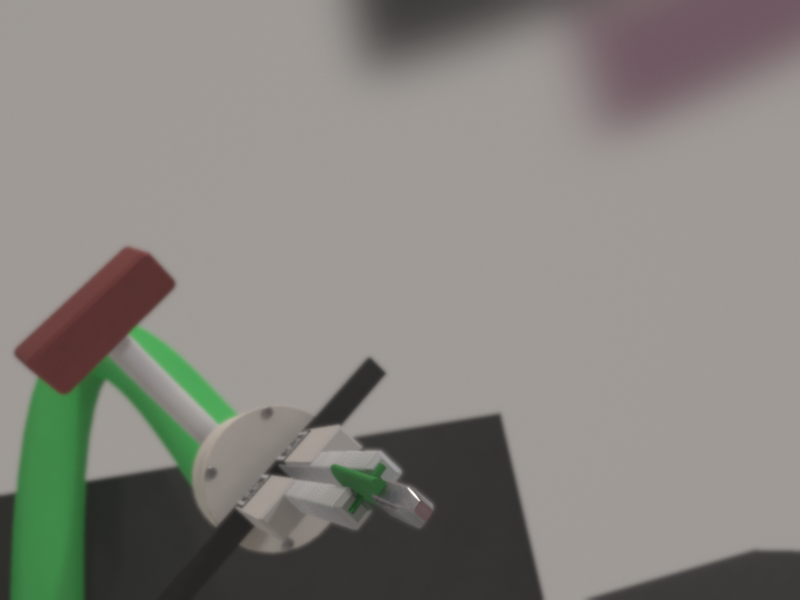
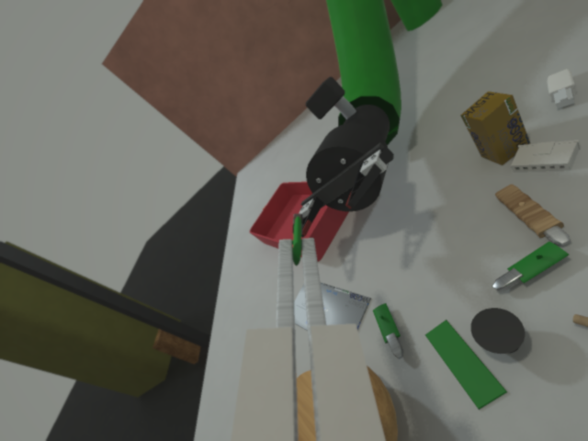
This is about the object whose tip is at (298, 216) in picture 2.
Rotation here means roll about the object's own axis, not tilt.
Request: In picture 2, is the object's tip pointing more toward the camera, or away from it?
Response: away
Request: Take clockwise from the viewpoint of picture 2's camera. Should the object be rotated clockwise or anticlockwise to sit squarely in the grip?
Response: anticlockwise
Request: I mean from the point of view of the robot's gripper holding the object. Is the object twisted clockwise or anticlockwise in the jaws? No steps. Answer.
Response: clockwise
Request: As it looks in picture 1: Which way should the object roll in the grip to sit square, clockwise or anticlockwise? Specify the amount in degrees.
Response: clockwise, 4°
